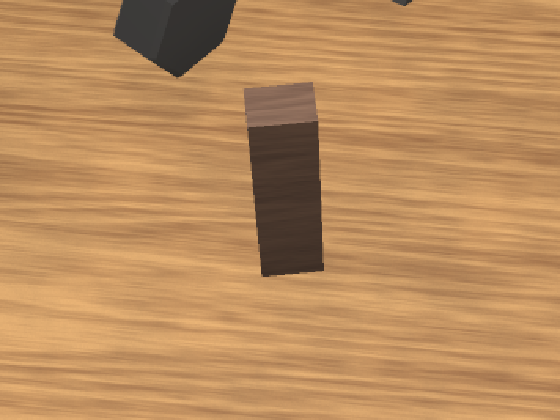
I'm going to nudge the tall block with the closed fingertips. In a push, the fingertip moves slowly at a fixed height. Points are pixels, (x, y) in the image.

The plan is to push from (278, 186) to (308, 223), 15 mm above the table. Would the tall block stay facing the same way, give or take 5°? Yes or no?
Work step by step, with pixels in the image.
In the image, it goes mostly down.
The center of mass is at (285, 184). Projected to the push's height, it's at (289, 237).
The push's line passes right of the center of mass.
Pushing down, right of the center of mass, turns it clockwise.
Answer: No
